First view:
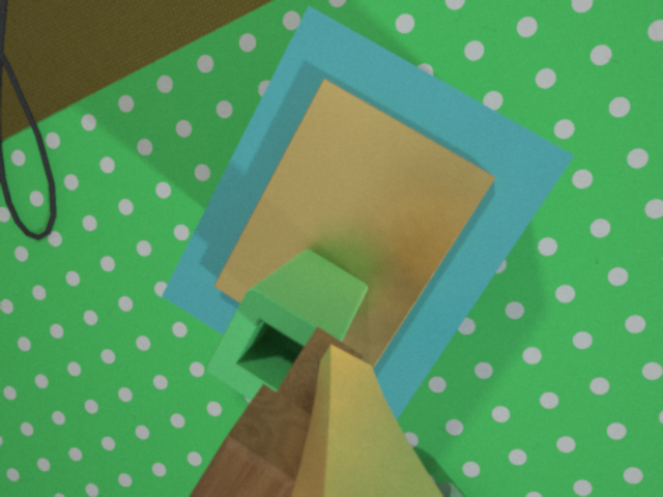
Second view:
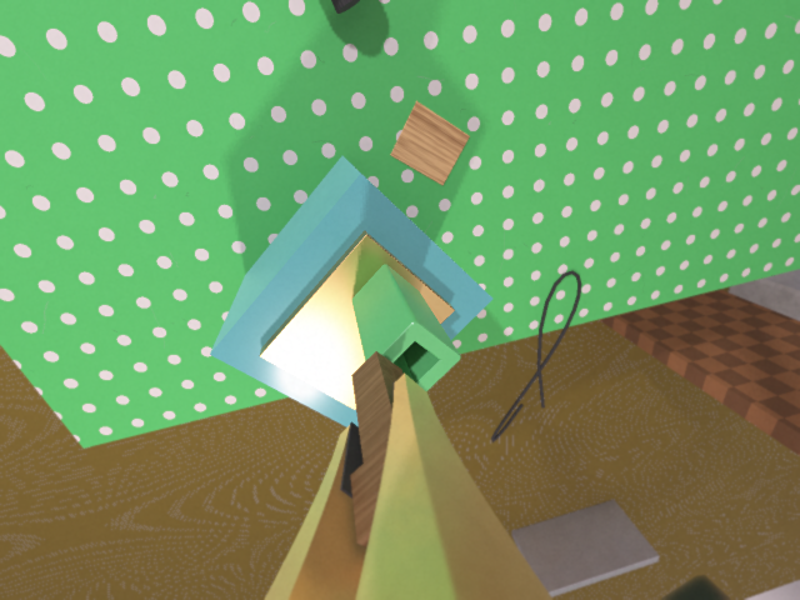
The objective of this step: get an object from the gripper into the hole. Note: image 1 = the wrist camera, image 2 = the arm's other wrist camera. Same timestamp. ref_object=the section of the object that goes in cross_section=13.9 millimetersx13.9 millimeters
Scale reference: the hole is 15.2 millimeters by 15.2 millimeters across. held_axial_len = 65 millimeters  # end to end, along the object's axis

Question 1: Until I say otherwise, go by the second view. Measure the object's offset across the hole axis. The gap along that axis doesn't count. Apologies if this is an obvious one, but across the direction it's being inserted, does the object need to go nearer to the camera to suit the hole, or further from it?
further
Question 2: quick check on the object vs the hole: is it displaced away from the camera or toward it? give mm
toward the camera, 6.7 mm
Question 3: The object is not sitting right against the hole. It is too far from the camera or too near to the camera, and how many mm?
Too near to the camera, by 6.7 mm.
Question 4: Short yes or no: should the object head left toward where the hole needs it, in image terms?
No
